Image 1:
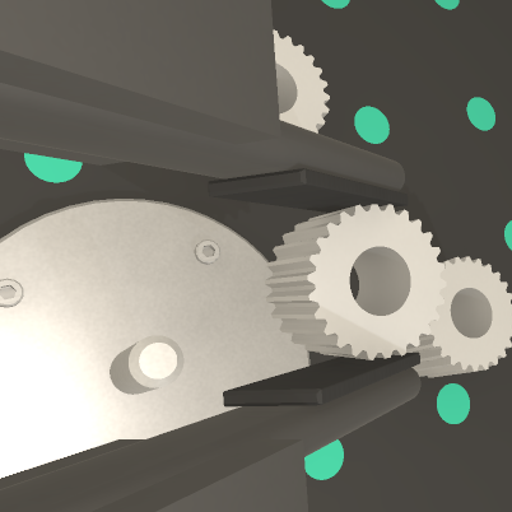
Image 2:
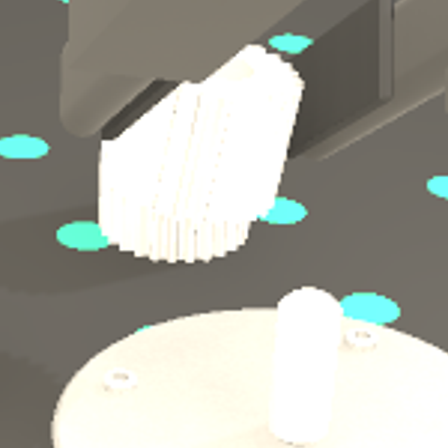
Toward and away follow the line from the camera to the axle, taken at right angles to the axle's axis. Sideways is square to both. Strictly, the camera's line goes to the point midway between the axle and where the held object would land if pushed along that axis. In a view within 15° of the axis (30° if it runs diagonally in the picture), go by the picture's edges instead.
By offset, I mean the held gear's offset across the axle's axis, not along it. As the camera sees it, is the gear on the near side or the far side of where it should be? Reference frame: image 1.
the far side
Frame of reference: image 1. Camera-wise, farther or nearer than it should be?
Farther
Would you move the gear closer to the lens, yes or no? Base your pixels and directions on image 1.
Yes
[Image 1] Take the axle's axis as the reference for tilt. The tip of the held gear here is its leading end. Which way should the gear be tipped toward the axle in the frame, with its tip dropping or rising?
dropping
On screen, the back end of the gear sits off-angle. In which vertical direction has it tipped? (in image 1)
Down
